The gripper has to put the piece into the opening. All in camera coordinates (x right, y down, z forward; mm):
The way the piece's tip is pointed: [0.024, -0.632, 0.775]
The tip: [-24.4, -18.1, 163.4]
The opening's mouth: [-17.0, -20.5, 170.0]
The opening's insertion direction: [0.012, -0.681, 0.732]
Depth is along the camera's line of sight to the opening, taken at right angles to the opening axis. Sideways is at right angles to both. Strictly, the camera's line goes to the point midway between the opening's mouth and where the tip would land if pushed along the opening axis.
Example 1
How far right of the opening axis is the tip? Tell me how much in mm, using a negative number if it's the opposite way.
-8
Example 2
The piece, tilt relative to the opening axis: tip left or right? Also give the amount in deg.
right, 2°
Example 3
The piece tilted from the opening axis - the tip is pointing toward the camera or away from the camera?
away
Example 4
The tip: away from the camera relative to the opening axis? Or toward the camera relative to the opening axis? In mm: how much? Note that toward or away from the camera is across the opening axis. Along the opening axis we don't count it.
toward, 1 mm
